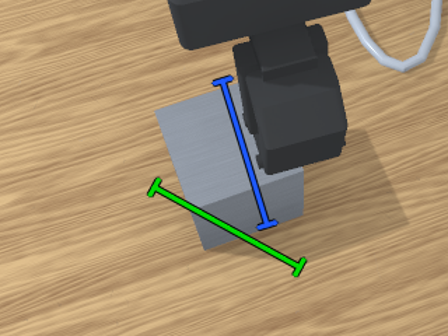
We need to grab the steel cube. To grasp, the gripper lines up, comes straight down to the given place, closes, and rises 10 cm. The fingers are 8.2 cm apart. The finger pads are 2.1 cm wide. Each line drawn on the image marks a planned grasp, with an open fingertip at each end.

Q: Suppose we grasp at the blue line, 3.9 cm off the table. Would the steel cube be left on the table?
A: No.
